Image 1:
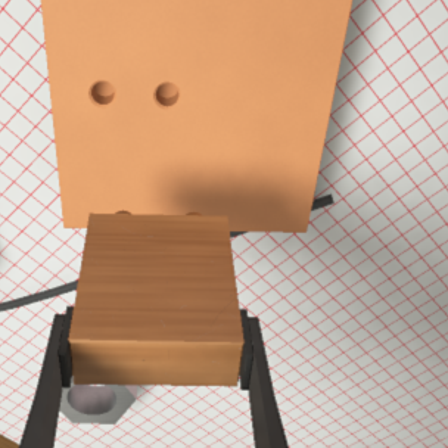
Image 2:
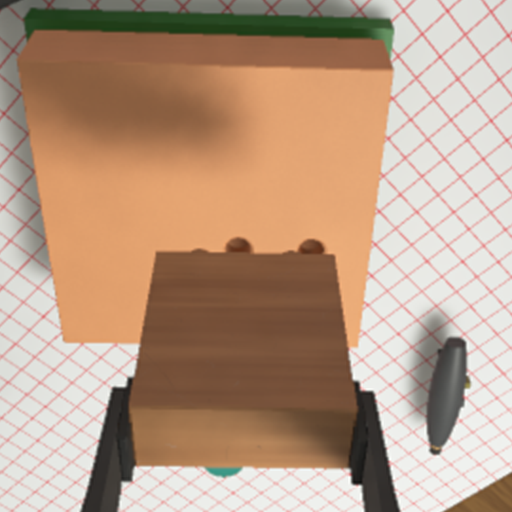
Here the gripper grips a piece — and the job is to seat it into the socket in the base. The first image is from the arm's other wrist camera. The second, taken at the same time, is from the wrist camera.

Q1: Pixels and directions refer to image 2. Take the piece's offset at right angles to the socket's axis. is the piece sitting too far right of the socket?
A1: no
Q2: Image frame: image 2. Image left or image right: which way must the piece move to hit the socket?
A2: Image right
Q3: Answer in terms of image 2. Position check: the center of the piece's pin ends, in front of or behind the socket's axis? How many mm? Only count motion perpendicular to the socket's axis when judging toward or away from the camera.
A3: 21 mm in front
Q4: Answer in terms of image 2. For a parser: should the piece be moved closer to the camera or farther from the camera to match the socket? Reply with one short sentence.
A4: It should be moved farther from the camera.
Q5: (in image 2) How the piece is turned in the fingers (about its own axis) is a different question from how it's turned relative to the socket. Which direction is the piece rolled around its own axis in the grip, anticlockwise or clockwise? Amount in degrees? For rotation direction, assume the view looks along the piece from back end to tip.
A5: 0 deg
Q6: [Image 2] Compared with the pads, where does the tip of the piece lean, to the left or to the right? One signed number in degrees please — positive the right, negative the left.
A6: 0
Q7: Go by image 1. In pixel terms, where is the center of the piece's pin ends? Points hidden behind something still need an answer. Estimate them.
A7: x=158, y=220
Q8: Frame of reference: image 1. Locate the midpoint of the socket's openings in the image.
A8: x=135, y=95
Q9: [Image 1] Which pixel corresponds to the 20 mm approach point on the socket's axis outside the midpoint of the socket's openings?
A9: x=132, y=121
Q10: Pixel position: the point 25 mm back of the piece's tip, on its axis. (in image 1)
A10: x=157, y=271
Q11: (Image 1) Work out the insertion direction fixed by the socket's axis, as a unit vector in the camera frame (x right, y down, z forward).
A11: [-0.01, -0.67, 0.74]
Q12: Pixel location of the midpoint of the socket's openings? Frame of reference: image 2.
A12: x=274, y=251
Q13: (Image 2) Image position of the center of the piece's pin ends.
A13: x=245, y=261
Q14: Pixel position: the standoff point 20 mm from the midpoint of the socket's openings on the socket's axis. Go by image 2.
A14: x=275, y=290
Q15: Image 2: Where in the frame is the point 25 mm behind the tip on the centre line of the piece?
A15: x=244, y=324
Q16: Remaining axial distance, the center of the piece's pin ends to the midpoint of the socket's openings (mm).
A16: 41 mm
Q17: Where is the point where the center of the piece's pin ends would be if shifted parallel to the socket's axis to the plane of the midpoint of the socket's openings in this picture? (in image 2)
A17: x=246, y=181
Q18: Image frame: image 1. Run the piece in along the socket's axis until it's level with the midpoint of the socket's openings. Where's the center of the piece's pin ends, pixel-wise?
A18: x=159, y=156
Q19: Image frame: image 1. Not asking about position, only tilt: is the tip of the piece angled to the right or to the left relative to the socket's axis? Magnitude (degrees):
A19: 0 deg
